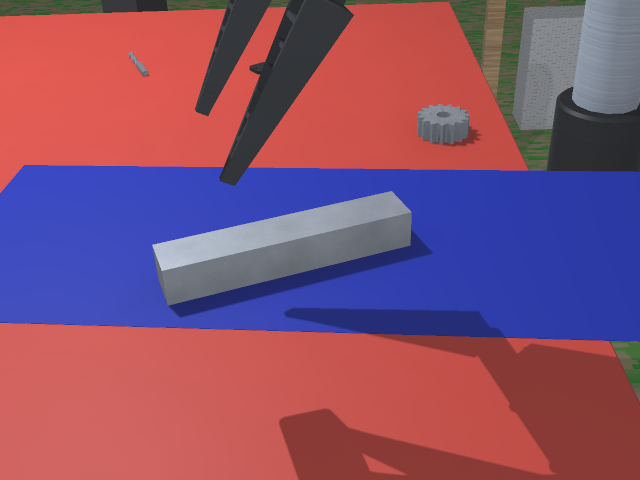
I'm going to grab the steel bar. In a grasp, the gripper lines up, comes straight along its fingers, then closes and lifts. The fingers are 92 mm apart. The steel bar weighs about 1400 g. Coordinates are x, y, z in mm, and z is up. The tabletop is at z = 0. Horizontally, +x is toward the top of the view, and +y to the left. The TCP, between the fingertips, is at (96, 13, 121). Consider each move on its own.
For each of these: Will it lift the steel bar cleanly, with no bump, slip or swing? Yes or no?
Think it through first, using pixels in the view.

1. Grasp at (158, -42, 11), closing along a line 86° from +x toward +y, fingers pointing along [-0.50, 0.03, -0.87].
Open fingertips: (252, 238) and (375, 240)
Their height above the table: 11 mm
Way in: a finger hits the steel bar at (377, 207).
Answer: No

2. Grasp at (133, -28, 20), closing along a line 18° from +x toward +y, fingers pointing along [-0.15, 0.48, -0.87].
Open fingertips: (275, 216) and (312, 284)
Their height above the table: 20 mm
Way in: clear.
The fingers overlap it by 13 mm from their tips.
Width at the pads: 34 mm
Once gripped, the pads press on it head-on.
Weight: about 1400 g
Center of mass: (286, 245)
The pads can hold that.
Answer: Yes
